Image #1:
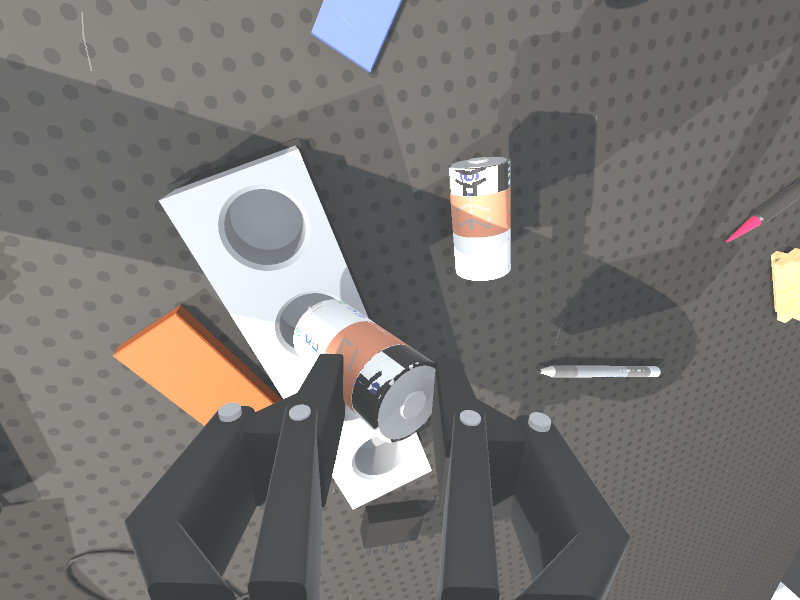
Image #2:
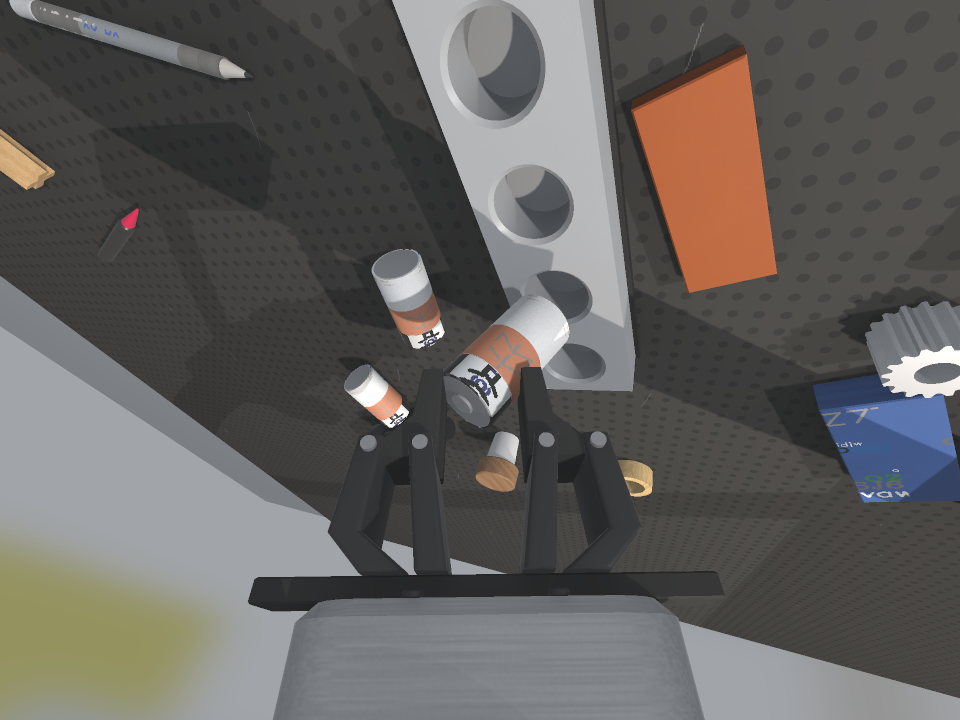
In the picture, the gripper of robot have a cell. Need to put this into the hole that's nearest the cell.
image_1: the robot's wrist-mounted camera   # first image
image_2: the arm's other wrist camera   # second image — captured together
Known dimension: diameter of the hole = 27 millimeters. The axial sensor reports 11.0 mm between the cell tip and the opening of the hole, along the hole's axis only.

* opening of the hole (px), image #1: (314, 325)
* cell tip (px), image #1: (325, 331)
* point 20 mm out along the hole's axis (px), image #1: (319, 351)
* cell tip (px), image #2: (541, 321)
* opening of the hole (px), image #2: (555, 299)
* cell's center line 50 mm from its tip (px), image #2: (463, 402)
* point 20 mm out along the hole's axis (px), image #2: (546, 333)
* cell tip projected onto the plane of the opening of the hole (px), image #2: (546, 303)
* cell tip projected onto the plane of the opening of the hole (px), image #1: (322, 318)
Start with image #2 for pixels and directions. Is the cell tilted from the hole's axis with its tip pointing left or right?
right
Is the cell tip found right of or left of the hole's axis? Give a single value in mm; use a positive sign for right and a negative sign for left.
-3
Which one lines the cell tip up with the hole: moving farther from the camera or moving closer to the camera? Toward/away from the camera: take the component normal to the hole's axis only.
closer
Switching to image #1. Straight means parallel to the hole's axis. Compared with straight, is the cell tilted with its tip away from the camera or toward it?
It's tilted with its tip toward the camera.
